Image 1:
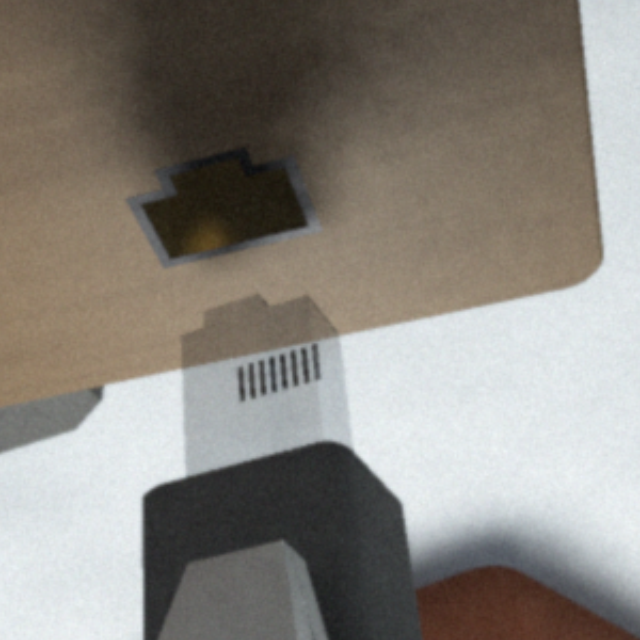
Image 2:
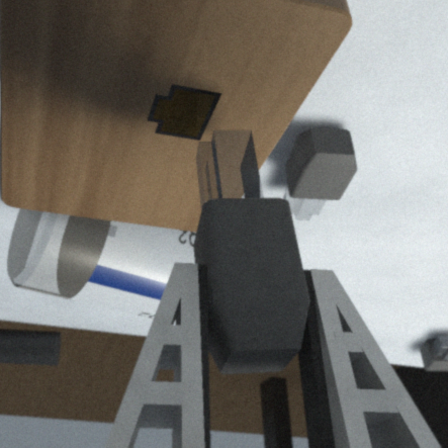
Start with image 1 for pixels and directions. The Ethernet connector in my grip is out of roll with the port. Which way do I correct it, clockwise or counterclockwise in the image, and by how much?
Clockwise, by 9°.
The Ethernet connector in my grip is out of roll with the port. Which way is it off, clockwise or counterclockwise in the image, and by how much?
Counterclockwise, by 9°.
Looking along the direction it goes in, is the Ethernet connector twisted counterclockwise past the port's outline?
Yes.
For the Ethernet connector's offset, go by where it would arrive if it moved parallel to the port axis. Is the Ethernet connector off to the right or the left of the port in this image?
The right
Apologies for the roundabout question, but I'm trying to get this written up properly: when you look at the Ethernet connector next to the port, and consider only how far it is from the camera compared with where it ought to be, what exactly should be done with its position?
Move it closer to the camera
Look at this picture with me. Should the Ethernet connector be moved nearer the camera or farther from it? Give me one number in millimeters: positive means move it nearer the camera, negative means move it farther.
+7 mm
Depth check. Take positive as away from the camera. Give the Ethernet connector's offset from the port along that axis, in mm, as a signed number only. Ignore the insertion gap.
+7
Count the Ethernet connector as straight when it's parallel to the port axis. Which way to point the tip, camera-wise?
Away from the camera.
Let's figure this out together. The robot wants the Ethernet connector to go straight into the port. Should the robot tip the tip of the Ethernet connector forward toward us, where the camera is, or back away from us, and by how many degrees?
Back away from us, 5 degrees.
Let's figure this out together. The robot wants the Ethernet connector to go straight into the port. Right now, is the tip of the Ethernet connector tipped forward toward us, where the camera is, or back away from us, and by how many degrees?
Forward toward us, 5 degrees.
